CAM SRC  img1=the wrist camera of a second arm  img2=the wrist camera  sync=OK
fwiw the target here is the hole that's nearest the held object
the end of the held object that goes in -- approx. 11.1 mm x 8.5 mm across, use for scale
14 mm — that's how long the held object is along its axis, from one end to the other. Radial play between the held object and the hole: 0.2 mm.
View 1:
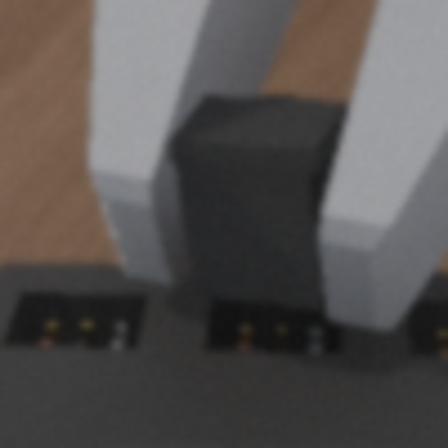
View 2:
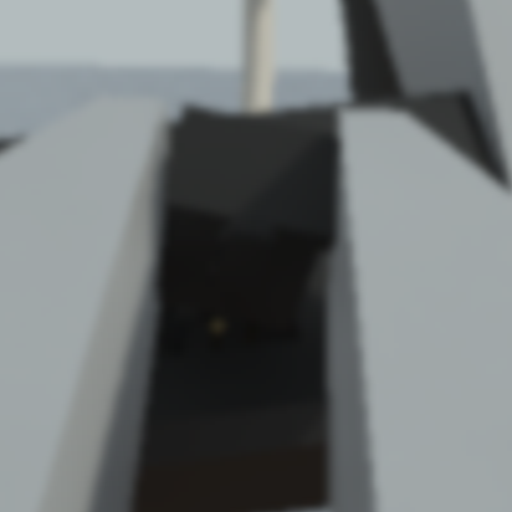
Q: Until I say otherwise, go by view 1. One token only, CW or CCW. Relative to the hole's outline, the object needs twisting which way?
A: CCW

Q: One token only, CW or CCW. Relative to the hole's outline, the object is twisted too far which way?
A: CW

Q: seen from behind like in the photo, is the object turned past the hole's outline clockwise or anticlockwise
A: clockwise

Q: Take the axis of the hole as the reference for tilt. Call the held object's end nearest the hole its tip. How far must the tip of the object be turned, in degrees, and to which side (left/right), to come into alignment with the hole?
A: 6 degrees, left

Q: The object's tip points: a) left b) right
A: b

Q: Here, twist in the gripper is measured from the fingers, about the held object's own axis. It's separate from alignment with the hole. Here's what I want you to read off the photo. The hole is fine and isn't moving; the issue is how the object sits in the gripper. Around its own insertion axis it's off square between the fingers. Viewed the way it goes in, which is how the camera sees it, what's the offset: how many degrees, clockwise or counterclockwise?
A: 4 degrees clockwise

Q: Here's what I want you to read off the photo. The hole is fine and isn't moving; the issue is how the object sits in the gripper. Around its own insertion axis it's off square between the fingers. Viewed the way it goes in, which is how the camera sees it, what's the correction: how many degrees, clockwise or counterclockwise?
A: 4 degrees counterclockwise
